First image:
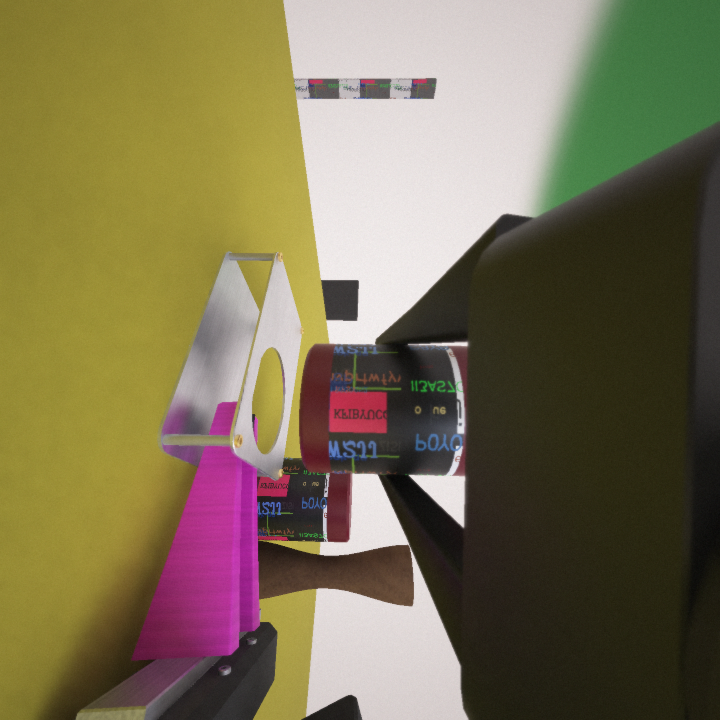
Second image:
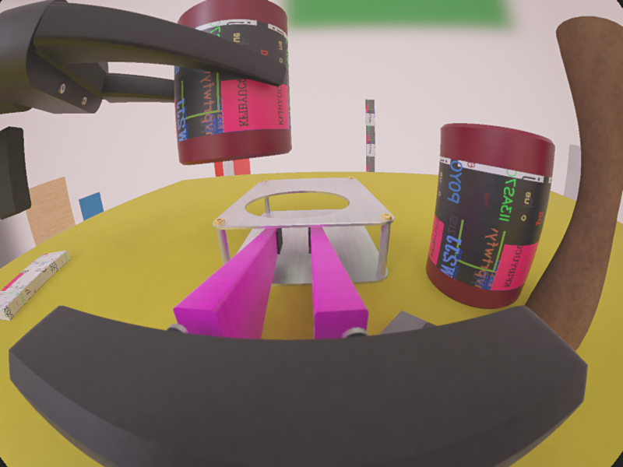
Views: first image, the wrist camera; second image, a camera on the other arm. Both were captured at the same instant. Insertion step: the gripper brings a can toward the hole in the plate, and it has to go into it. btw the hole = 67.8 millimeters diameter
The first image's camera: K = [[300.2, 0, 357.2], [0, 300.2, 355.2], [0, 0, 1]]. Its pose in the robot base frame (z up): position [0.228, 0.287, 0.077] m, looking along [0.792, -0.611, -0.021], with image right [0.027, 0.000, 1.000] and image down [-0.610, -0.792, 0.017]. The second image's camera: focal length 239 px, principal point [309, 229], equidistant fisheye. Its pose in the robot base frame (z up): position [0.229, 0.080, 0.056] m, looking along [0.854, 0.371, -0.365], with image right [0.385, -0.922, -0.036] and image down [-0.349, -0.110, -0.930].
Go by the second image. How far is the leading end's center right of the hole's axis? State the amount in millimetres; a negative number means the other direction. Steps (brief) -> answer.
Leading end at [235, 157], hole at [297, 201]
Gap along the axis ≈ 32.3 mm
Pushed straight in, it lands at [241, 210]
Its miss has a component of 56.5 px left
Scale that way ≈ 1.61 px/mm
Offset = 56.5 / 1.61 = 35.1 mm
Final answer: -35.1
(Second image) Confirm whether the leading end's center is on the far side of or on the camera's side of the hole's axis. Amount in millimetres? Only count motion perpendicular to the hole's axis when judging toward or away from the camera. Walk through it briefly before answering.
The second image: leading end at [235, 157], hole at [297, 201]
The first image: leading end at [311, 405], hole at [271, 399]
Let g be the gap along the axis, d the offset away from the second image's camera, and s the offset to the right in the second image
s ≈ -35.2 mm
In the second image it looks 27.9 mm out along the axis: 0.97 g + 0.25 d + 0.03 s = 27.9
In the first image it looks 2.8 mm across the axis (down is positive): -0.98 d + 0.19 s = 2.8
Solving: g = 32.3 mm, d = -9.7 mm
Final answer: Camera's side, 9.7 mm
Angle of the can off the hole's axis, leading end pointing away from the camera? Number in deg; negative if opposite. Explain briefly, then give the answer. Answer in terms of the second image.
Leading end at [235, 157]
50 mm back along its center line: [231, 73]
If it were straight, that would be at [231, 73]
The difference has a component of 0.0 px towards the camera
At about 0.52 px/mm, that's 0.0 / 0.52 = 0.0 mm
Its back end leans asin(0.0 / 50) = 0° that way
Final answer: 0
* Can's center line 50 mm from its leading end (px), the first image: [407, 407]
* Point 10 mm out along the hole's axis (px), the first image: [286, 399]
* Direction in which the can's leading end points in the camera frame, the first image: [-1.00, -0.02, 0.02]
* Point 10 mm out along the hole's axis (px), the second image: [296, 186]
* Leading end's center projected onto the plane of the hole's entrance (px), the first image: [250, 404]
